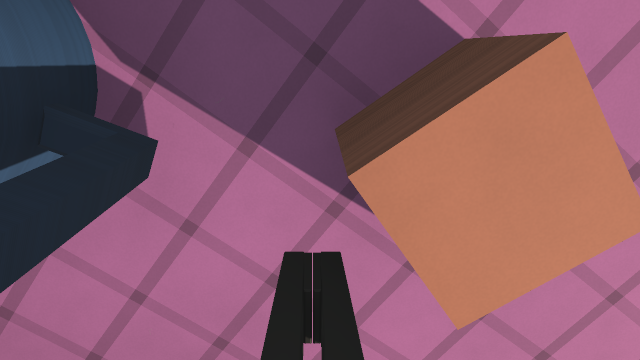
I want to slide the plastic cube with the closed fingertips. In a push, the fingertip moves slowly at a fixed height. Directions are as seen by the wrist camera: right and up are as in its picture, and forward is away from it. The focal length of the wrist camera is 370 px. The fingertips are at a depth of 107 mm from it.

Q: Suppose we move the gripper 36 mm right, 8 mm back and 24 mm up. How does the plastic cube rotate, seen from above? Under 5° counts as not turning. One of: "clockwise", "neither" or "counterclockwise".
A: neither

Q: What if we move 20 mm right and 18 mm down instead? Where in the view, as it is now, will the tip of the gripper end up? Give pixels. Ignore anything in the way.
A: (383, 338)

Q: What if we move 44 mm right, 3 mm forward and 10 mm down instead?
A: (462, 308)

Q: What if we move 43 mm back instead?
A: (307, 342)

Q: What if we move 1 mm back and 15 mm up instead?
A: (312, 226)

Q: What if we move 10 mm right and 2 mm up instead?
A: (345, 269)

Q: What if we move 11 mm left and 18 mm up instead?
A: (275, 215)

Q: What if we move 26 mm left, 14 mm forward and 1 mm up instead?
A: (234, 262)
